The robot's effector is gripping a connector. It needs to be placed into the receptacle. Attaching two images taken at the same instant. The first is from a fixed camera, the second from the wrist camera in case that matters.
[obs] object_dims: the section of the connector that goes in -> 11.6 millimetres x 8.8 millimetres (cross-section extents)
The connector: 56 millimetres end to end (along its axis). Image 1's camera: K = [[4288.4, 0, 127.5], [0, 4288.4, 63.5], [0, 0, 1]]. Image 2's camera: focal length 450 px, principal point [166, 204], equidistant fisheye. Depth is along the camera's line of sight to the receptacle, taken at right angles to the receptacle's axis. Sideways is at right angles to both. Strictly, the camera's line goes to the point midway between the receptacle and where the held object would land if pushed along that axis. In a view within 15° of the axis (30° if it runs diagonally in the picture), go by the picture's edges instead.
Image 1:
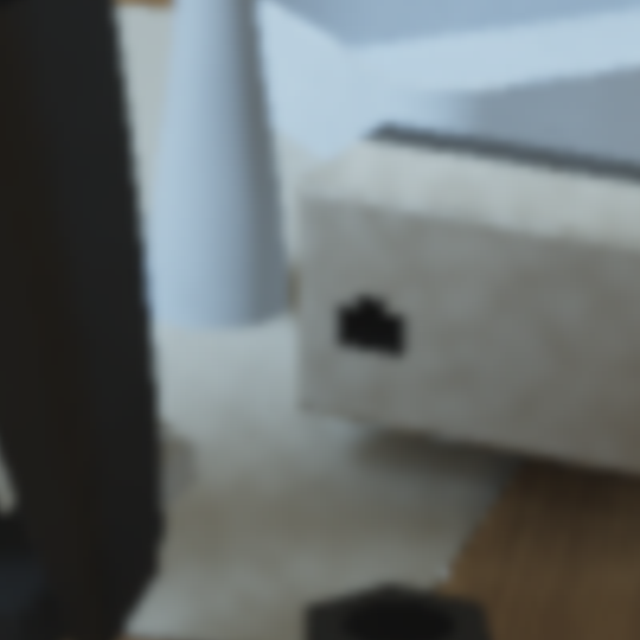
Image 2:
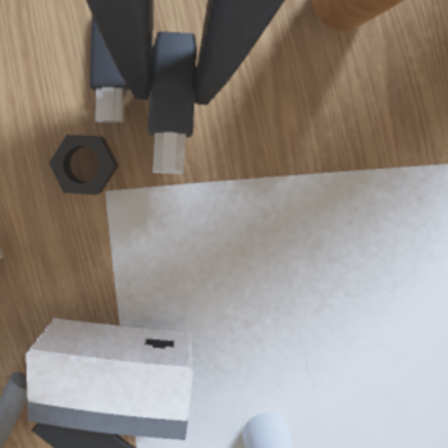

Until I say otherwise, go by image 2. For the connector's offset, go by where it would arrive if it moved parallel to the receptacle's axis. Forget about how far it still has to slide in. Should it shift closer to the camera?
No
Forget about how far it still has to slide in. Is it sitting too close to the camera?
Yes
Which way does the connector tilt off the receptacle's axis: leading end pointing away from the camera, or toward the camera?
toward
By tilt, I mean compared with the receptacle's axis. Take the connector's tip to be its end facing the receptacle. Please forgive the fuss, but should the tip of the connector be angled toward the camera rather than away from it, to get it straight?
No
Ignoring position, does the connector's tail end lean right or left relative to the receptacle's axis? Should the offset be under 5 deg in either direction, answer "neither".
neither
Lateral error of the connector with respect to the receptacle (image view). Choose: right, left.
Left
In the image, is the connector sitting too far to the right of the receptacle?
No
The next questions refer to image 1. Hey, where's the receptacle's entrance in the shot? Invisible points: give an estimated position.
[370, 330]
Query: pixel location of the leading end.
[160, 452]
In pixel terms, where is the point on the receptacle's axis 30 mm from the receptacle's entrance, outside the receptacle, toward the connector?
[283, 392]
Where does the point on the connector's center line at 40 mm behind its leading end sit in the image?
[27, 584]
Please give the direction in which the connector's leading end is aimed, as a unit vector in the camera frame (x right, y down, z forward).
[0.46, -0.38, 0.80]
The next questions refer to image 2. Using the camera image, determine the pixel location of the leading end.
[168, 172]
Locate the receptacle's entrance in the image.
[159, 342]
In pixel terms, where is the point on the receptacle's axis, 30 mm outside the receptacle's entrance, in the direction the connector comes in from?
[165, 276]
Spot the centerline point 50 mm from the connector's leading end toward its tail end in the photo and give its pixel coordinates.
[175, 50]
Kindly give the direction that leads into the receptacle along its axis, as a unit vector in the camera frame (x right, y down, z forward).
[-0.08, 0.99, 0.10]
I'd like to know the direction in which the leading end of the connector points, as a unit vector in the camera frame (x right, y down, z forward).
[-0.06, 1.00, -0.02]
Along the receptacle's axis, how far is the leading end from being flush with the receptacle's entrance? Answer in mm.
72.4 mm
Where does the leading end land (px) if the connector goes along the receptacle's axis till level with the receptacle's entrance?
[154, 347]
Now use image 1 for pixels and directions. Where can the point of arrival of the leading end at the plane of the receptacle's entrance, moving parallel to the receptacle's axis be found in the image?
[381, 297]
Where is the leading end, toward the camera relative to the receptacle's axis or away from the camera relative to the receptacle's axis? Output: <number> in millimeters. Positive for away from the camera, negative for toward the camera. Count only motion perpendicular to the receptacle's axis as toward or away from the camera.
-5.4
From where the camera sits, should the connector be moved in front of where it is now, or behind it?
behind
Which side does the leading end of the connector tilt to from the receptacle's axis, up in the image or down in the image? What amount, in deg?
up, 6 deg
